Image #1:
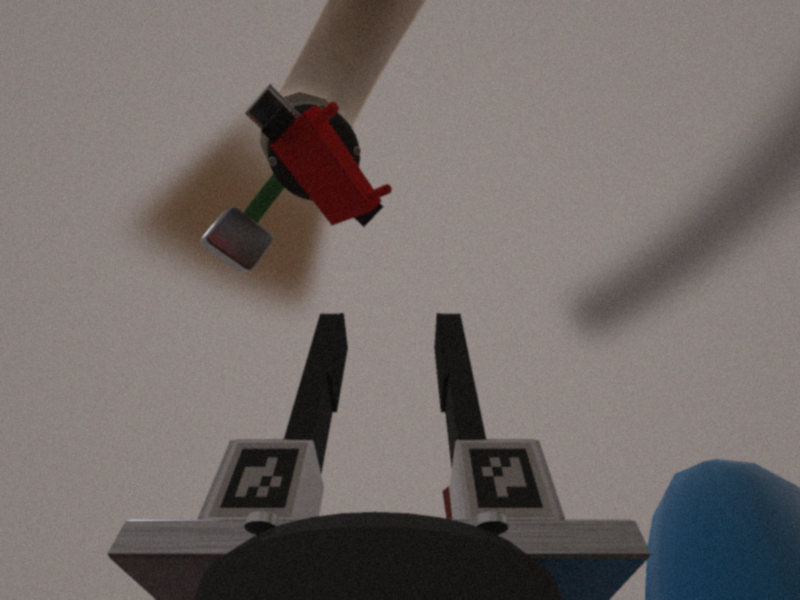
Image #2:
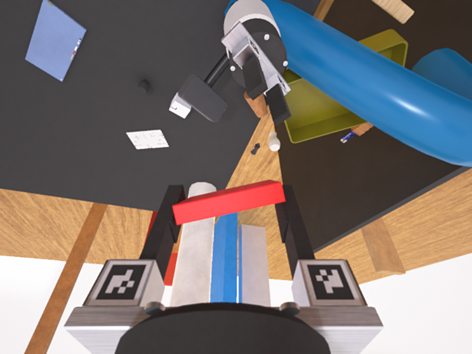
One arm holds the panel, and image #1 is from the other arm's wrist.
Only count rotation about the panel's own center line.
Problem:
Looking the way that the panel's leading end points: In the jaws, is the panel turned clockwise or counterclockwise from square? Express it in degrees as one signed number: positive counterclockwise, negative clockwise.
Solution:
12
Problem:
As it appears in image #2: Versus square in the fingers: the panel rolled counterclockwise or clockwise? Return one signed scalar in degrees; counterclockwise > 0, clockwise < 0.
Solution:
12
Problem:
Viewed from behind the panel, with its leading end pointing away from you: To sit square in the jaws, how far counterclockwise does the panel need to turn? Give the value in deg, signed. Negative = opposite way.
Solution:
-12
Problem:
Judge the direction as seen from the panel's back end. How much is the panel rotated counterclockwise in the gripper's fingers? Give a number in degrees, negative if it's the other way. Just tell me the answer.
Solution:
12
